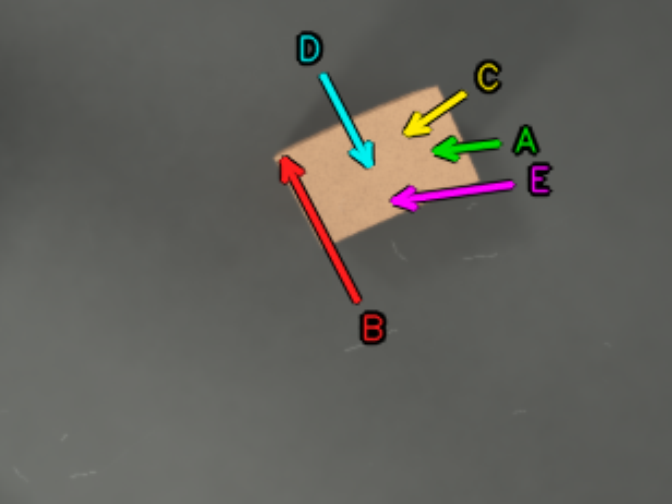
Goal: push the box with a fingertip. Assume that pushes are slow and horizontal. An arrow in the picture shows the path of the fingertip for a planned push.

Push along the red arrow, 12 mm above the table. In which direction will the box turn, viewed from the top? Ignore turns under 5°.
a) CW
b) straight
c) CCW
a
